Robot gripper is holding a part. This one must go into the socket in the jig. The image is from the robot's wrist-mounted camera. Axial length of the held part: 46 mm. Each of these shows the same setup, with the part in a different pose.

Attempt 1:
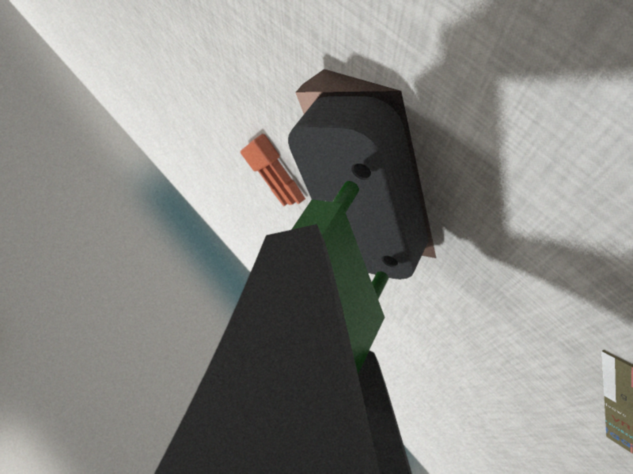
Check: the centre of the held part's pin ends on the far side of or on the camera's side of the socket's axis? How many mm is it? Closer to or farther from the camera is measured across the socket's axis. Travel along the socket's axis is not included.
Far side, 0.4 mm
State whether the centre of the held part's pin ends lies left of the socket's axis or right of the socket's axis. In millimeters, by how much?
Left, 0.1 mm
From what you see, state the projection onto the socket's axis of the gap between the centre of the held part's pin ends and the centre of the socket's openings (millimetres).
6.2 mm

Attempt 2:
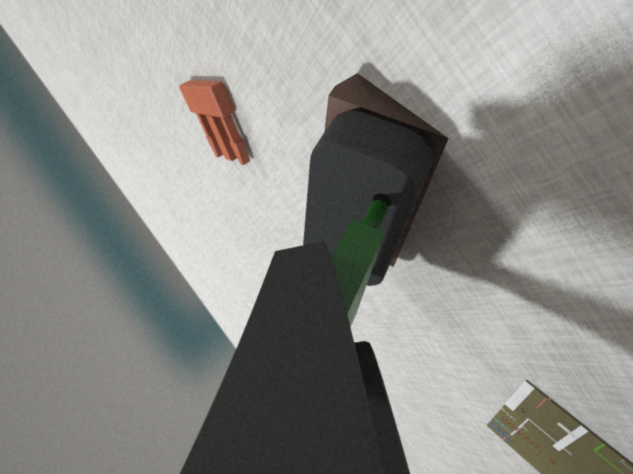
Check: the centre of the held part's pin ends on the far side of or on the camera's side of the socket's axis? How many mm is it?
Camera's side, 0.3 mm
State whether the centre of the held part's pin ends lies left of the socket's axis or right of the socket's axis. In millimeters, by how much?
Left, 0.2 mm
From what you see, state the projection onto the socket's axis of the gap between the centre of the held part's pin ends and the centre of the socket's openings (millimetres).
1.6 mm

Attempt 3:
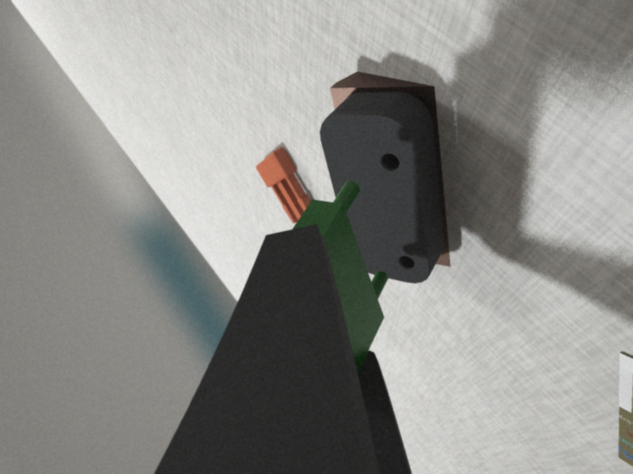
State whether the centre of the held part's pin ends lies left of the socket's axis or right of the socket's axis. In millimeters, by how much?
Left, 5.0 mm
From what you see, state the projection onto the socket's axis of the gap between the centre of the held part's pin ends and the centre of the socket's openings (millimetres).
13.6 mm

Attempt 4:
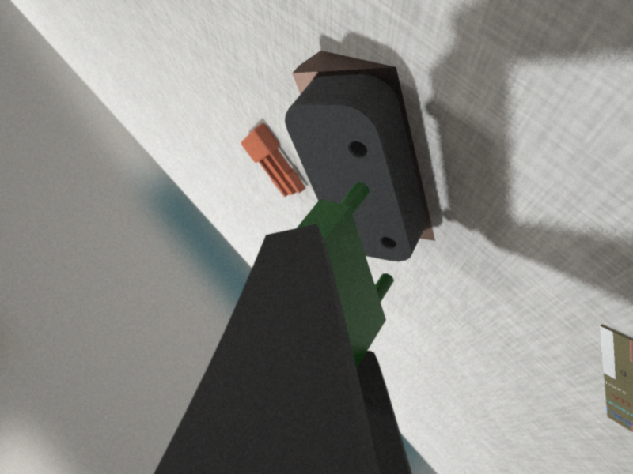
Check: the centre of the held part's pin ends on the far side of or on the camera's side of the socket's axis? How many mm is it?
Far side, 1.8 mm
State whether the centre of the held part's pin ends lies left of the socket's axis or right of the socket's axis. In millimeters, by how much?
Right, 6.7 mm
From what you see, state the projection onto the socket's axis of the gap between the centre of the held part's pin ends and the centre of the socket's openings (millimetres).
11.4 mm

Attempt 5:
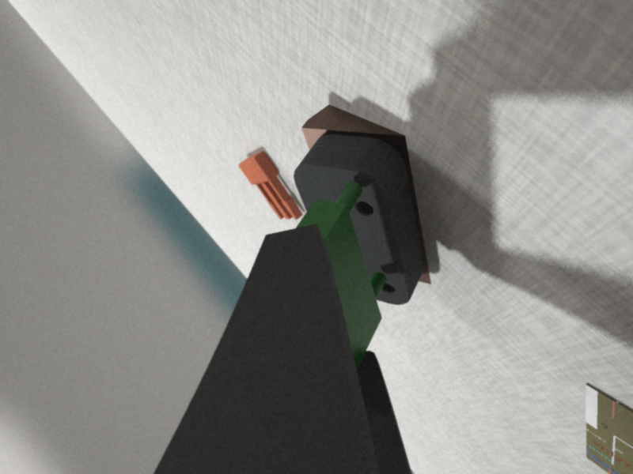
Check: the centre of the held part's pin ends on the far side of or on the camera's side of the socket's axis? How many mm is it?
Camera's side, 10.4 mm
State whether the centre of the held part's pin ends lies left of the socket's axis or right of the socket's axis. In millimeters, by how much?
Left, 5.2 mm
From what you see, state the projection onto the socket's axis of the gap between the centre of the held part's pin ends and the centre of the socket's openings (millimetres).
1.9 mm

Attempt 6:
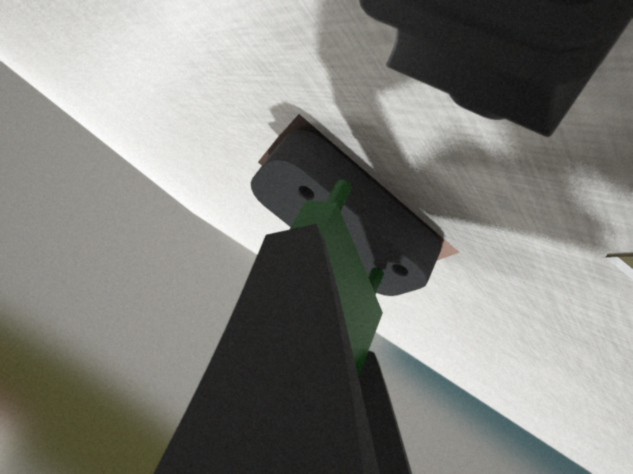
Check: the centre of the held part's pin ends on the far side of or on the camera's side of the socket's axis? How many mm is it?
Camera's side, 6.3 mm
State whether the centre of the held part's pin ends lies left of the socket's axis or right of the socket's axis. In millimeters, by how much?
Right, 2.6 mm
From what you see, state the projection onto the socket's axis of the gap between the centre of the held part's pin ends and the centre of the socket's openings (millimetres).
2.0 mm

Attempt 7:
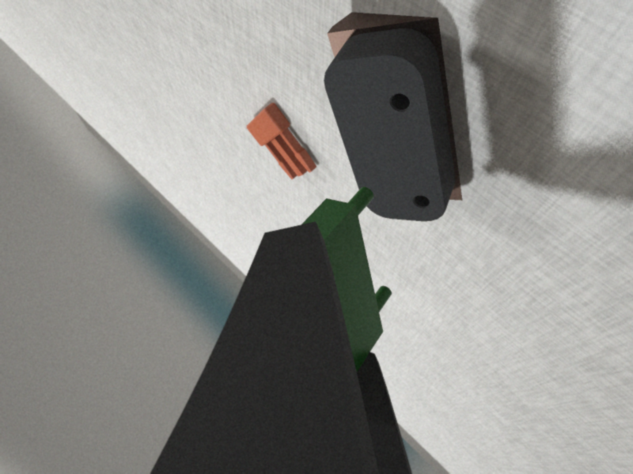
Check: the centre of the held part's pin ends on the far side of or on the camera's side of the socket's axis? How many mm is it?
Far side, 14.4 mm
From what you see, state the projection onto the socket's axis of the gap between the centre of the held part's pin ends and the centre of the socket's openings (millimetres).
30.9 mm

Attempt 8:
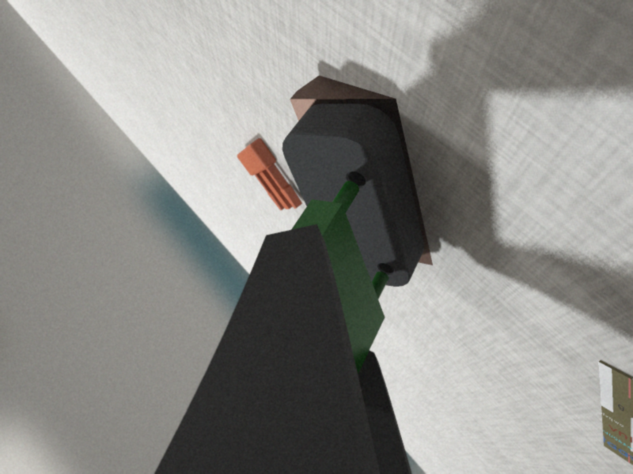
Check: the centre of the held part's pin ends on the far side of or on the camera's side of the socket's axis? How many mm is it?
0.0 mm
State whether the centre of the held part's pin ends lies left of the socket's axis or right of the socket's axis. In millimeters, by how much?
0.0 mm
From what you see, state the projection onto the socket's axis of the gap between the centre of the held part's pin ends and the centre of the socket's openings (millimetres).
2.7 mm
